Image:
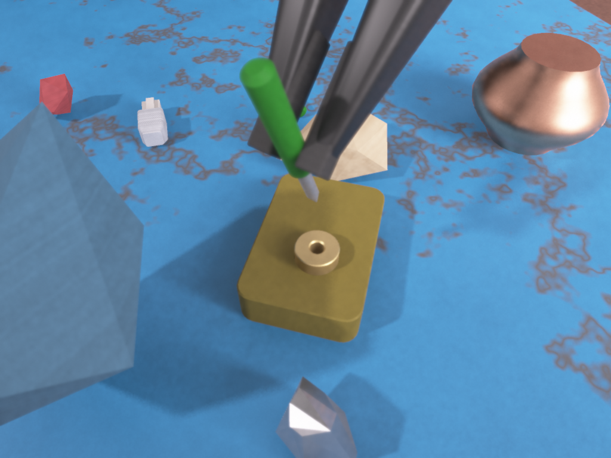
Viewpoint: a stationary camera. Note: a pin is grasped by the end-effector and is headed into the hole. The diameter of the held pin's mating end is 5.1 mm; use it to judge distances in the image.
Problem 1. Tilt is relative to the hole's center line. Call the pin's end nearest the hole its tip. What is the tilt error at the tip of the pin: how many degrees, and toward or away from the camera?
18.1° away from the camera

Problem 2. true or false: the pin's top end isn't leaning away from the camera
true

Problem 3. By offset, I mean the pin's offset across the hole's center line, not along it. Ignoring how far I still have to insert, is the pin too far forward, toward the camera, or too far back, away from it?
It's too far forward.

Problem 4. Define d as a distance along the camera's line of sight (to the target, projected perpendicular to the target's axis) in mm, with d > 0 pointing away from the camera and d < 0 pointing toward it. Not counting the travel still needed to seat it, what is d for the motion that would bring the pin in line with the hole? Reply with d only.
1

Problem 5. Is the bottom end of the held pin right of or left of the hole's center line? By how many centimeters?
0.1 cm left

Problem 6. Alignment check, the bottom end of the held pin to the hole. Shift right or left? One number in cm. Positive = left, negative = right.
-0.1

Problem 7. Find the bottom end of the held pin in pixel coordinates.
(316, 201)

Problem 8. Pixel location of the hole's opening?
(317, 247)

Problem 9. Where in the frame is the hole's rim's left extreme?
(309, 246)

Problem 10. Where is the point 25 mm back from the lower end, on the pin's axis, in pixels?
(302, 171)

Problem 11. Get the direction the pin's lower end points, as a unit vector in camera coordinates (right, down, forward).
[0.21, 0.36, 0.91]

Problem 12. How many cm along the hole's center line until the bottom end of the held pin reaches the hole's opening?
3.2 cm

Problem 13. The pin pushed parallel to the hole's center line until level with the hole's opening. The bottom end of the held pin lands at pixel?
(313, 248)

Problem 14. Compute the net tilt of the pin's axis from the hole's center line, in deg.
21.7
